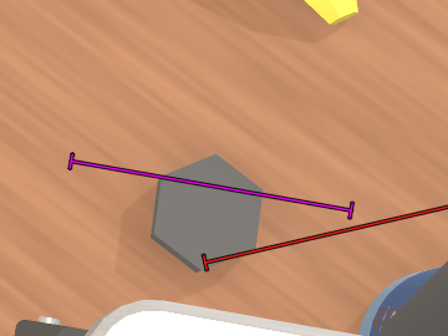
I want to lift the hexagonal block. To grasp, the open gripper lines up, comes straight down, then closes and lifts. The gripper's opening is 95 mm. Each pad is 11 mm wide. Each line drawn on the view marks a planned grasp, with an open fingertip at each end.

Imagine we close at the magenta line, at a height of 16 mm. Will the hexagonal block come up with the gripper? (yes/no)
no
